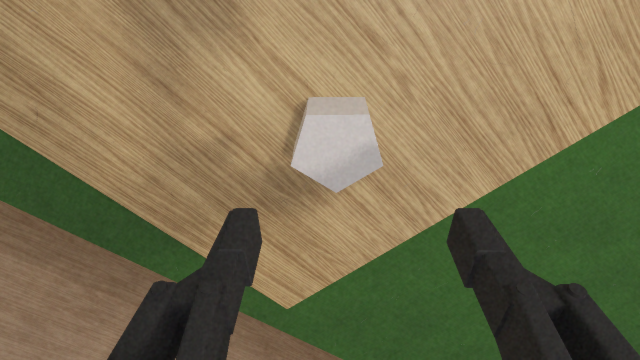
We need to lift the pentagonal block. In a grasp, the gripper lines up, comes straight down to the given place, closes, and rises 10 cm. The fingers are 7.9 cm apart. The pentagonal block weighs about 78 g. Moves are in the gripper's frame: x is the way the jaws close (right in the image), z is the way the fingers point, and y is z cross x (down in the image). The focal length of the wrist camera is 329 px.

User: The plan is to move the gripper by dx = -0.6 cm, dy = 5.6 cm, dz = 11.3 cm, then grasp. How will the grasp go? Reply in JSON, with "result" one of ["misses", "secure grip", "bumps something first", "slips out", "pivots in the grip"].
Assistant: {"result": "slips out"}

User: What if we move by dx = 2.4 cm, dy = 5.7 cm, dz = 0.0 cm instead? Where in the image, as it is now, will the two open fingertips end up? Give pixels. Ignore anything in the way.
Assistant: (319, 308) and (474, 309)

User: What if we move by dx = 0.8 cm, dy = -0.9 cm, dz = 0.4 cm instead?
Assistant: (277, 202) and (471, 202)

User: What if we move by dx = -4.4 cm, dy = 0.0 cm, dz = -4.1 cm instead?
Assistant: (102, 311) and (347, 313)

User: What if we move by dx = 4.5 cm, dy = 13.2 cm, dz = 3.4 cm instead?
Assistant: (352, 329) and (461, 330)

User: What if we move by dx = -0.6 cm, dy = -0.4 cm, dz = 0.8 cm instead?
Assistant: (247, 206) and (431, 205)

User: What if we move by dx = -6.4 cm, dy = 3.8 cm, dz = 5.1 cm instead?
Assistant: (178, 215) and (305, 215)
